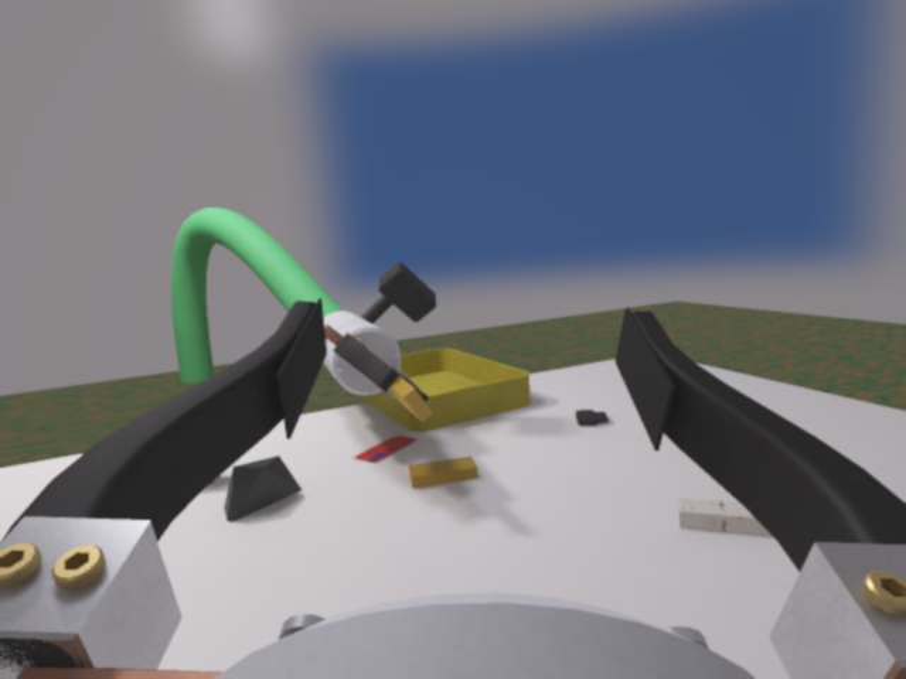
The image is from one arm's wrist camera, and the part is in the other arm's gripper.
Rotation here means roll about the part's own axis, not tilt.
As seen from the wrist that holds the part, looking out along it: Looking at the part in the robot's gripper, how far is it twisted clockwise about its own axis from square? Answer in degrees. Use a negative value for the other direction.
-15
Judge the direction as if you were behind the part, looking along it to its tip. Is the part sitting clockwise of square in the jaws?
no
